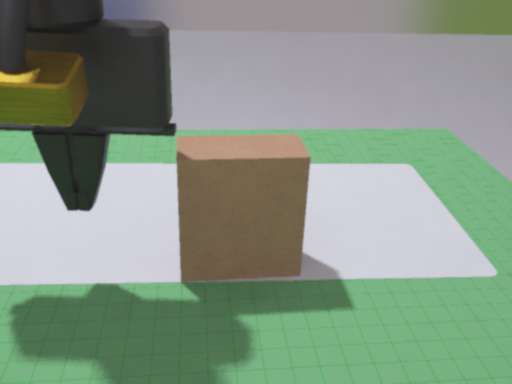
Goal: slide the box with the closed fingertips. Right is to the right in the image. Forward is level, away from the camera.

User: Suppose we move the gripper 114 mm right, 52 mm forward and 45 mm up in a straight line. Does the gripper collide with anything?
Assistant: Yes.
